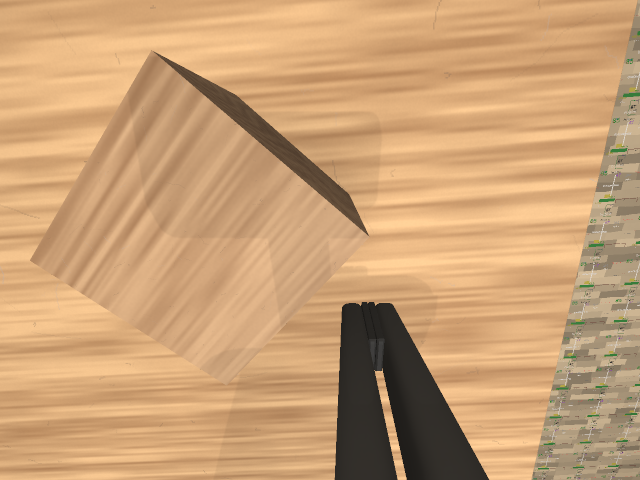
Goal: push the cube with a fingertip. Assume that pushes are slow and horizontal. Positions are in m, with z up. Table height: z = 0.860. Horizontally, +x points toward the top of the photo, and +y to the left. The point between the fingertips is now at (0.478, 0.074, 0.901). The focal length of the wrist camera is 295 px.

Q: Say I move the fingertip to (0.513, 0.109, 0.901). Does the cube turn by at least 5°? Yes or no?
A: Yes

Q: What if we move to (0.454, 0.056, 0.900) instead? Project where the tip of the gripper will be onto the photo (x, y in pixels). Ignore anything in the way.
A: (410, 373)
